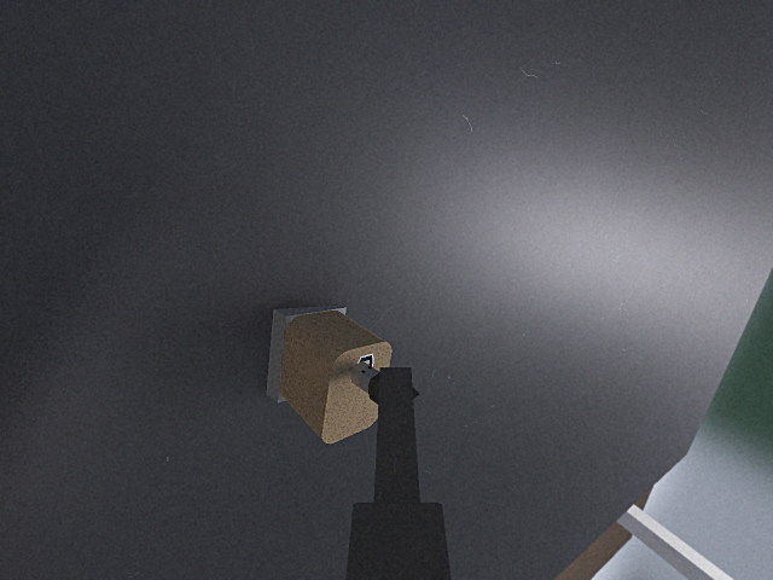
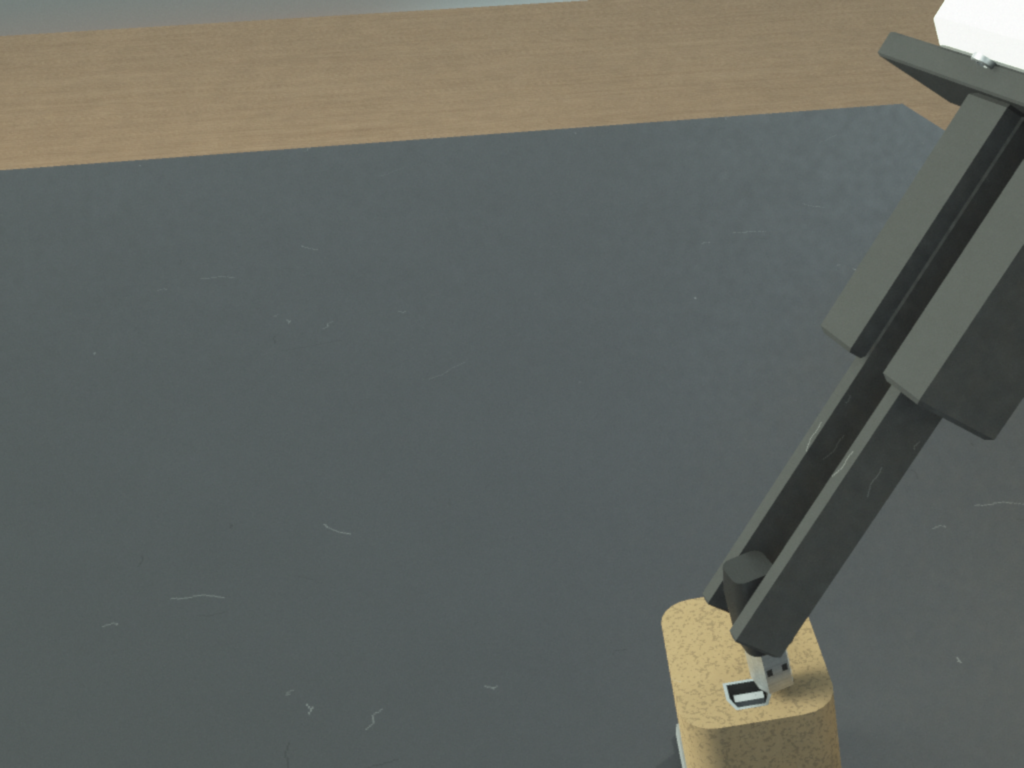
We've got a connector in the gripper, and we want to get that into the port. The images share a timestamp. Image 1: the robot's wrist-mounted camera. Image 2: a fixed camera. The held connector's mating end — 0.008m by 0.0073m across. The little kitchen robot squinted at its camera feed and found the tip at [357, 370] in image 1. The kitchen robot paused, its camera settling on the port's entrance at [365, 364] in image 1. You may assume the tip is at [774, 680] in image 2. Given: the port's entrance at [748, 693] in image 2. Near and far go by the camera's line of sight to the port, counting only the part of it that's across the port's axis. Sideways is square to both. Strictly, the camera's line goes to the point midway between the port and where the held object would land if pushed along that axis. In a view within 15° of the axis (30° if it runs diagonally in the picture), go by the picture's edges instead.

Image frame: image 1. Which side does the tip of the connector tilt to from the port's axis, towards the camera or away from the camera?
towards
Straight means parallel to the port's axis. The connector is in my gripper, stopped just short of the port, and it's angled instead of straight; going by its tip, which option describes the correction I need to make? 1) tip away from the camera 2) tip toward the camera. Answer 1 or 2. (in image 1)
1
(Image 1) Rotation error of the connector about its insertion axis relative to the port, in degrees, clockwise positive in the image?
-14
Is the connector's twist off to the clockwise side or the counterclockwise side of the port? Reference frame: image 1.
counterclockwise
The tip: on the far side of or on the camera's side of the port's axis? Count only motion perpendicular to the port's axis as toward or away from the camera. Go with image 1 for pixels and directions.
camera's side
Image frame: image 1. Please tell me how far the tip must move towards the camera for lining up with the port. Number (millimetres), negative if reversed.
-4.6
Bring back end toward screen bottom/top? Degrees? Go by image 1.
Toward screen bottom, 3°
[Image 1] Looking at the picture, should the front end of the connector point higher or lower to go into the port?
higher
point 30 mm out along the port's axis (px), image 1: [413, 400]
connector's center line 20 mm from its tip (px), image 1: [391, 393]
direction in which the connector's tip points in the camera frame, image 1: [-0.73, -0.31, 0.61]
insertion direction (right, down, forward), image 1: [-0.67, -0.33, 0.66]
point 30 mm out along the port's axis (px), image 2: [732, 583]
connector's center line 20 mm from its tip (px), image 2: [757, 609]
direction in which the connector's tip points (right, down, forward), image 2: [0.26, 0.85, 0.45]
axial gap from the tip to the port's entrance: 2.4 mm
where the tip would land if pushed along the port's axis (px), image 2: [775, 689]
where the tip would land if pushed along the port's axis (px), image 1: [354, 367]
